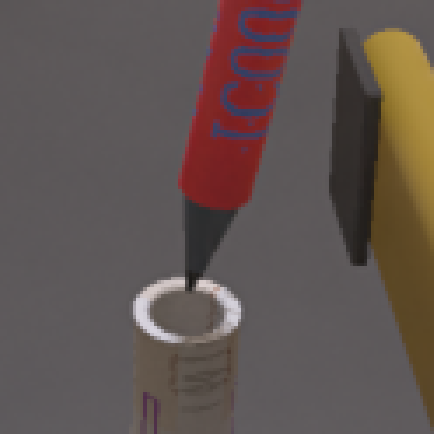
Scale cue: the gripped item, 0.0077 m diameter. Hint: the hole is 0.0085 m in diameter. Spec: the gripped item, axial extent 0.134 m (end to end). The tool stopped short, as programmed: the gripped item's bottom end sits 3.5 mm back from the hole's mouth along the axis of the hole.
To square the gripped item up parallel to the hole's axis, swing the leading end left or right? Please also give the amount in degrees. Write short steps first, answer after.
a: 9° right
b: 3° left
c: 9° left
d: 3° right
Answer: Leading end at (189, 290)
30 mm back along its center line: (250, 44)
If it were straight, that would be at (200, 42)
The difference has a component of 50.3 px right
At about 10.36 px/mm, that's 50.3 / 10.36 = 4.9 mm
Its upper end leans asin(4.9 / 30) = 9° that way, so its leading end points left
Answer: a
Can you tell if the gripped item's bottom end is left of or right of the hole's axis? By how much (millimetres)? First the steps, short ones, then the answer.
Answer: Leading end at (189, 290), hole at (187, 309)
Gap along the axis ≈ 3.5 mm
Pushed straight in, it lands at (188, 316)
Its miss has a component of 1.3 px right
Scale that way ≈ 9.16 px/mm
Offset = 1.3 / 9.16 = 0.1 mm
Answer: Right, 0.1 mm
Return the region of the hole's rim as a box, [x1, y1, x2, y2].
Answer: [149, 286, 226, 334]
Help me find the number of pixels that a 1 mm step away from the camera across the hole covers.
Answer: 5.6
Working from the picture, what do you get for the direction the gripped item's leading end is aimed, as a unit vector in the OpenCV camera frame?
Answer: [-0.18, 0.83, 0.52]
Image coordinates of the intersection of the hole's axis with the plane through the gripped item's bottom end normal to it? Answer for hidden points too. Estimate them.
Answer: (188, 284)
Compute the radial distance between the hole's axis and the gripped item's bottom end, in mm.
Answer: 1.1 mm
